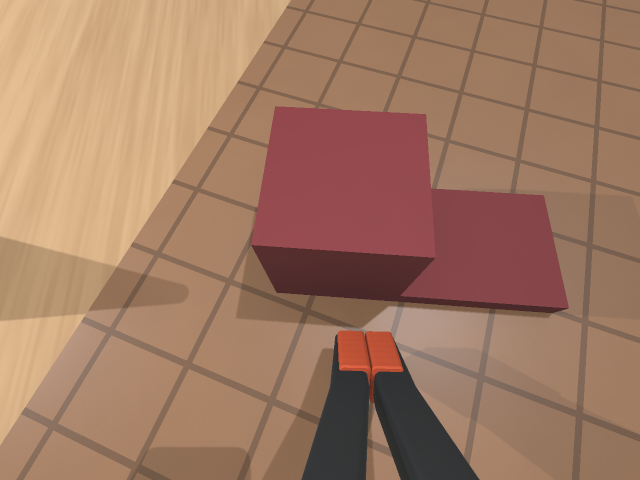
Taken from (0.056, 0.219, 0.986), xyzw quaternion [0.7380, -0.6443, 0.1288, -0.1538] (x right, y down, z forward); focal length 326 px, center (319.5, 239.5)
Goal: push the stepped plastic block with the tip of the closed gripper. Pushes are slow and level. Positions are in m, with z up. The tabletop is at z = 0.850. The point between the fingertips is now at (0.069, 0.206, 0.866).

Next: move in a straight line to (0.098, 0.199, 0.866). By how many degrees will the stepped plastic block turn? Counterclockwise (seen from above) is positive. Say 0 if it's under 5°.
7

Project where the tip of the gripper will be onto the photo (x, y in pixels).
(387, 270)

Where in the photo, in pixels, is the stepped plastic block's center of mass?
(369, 221)

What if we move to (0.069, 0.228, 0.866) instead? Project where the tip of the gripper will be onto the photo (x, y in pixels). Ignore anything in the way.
(302, 338)

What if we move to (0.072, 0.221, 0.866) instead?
(322, 329)
